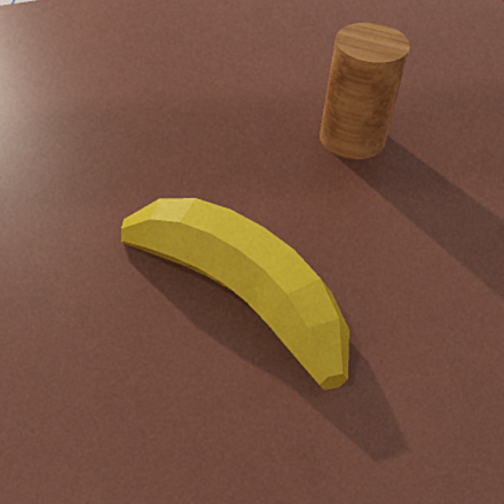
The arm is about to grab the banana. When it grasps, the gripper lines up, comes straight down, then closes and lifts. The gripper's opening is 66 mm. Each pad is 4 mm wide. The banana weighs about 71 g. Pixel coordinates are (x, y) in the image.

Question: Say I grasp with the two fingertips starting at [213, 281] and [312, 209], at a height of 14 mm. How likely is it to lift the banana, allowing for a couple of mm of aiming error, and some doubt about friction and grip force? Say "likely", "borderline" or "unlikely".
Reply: borderline
